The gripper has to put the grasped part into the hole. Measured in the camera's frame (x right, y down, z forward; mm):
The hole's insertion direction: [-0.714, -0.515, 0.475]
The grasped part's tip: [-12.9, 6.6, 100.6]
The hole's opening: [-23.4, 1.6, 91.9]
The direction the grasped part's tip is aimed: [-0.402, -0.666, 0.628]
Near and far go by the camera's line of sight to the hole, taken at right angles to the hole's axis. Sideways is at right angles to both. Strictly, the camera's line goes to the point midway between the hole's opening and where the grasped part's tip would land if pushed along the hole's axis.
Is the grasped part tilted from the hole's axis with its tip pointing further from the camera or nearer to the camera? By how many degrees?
further, 10 degrees
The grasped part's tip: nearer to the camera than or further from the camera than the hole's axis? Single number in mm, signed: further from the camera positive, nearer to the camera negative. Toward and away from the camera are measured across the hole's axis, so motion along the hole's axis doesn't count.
+12.5
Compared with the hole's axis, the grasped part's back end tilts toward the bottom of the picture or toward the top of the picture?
down
